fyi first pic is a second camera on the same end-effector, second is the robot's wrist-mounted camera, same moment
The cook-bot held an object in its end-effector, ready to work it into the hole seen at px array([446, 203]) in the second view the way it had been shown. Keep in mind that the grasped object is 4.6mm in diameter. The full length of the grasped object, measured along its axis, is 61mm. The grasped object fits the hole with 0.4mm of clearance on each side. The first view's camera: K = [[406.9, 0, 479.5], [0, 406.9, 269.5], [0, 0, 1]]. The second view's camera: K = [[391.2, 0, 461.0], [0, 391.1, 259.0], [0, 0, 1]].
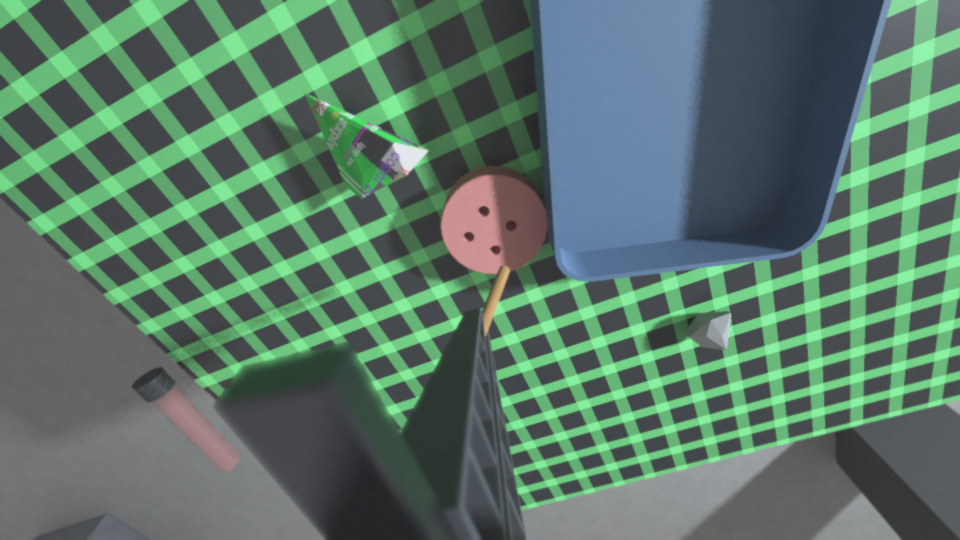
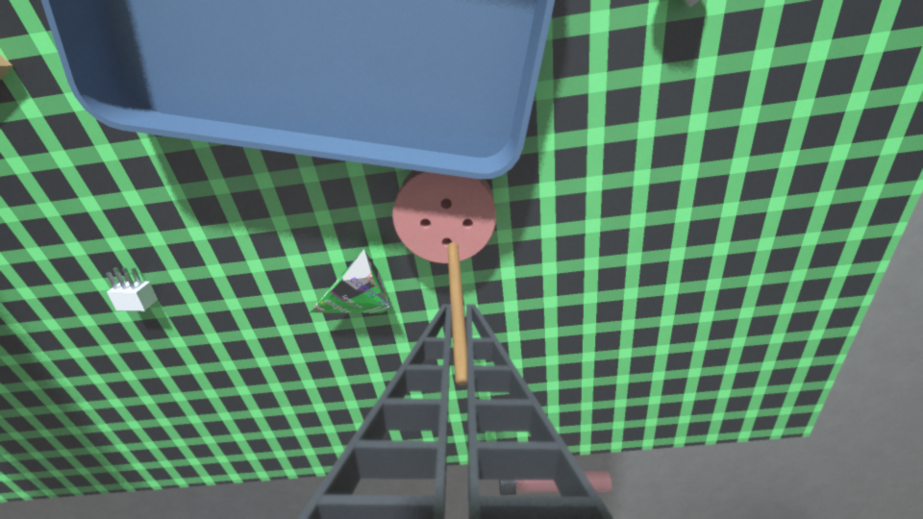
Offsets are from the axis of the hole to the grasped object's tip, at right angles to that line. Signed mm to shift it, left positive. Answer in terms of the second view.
4 mm

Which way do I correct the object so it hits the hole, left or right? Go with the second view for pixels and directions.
left

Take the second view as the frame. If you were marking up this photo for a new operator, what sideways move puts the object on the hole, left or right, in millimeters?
Left, 4 mm

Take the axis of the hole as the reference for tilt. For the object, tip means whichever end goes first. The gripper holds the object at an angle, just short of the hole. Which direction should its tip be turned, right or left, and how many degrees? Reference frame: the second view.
Right, 5 degrees

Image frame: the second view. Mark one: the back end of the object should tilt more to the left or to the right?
left

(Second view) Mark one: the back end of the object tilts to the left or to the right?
right

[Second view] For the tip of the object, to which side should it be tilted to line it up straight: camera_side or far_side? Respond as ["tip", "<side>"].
["tip", "far_side"]

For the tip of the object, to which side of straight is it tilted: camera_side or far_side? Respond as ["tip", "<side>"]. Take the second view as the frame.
["tip", "camera_side"]

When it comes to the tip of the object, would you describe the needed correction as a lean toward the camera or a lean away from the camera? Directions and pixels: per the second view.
Away

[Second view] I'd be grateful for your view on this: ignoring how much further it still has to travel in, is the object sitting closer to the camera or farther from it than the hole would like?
farther

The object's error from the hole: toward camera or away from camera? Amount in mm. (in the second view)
Away from camera, 6 mm.

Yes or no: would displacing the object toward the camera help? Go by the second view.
Yes
